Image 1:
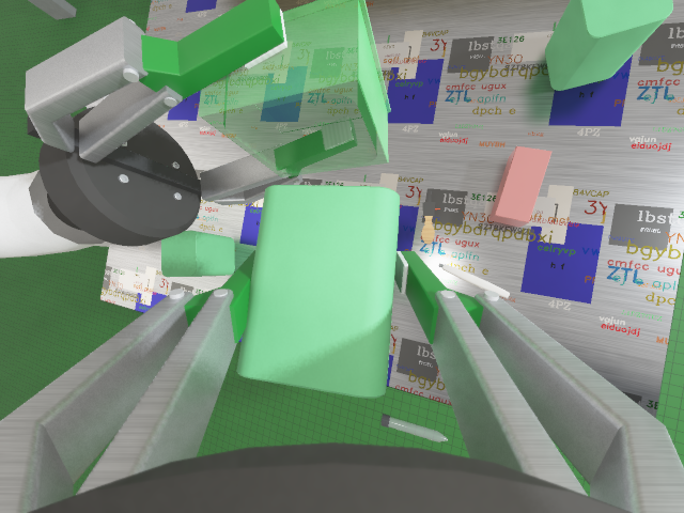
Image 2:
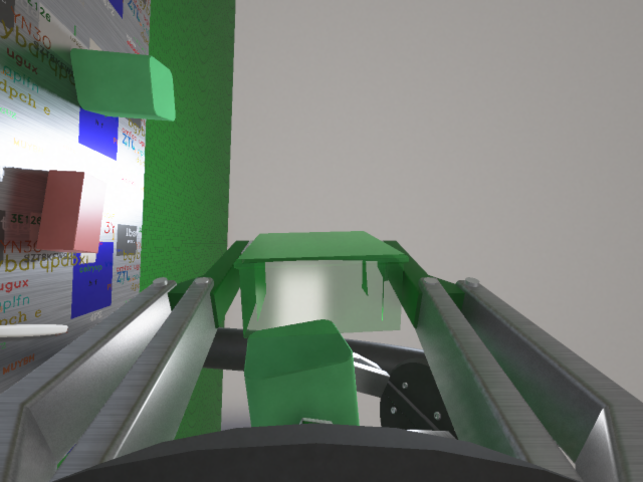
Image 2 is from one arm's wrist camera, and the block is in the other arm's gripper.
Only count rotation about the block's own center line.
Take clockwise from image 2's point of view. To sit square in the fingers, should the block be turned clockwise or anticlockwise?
anticlockwise
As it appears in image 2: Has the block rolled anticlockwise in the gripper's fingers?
no
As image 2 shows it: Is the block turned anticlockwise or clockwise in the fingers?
clockwise
